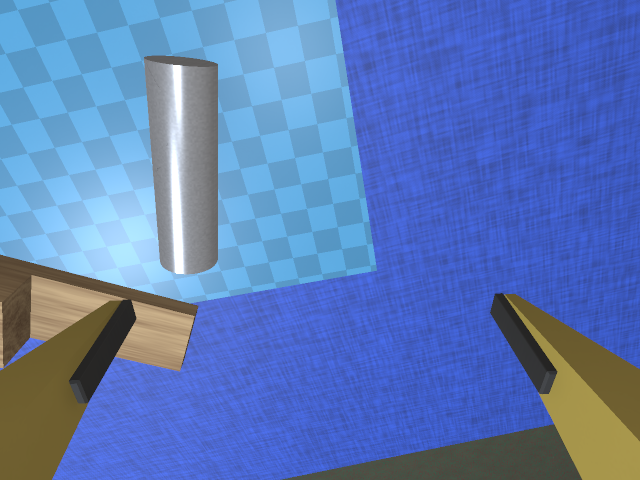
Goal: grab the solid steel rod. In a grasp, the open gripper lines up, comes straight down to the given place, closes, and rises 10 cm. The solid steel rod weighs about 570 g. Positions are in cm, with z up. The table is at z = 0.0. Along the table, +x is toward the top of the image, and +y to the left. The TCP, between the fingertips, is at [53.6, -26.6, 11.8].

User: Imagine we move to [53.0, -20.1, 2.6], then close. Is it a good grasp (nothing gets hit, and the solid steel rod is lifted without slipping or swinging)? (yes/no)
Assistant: no

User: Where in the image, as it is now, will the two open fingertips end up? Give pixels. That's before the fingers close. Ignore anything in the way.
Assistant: [74, 198] and [281, 196]

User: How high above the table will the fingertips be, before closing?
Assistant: 2.6 cm

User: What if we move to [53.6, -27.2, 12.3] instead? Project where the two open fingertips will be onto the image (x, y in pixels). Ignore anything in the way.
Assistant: [150, 319] and [520, 312]
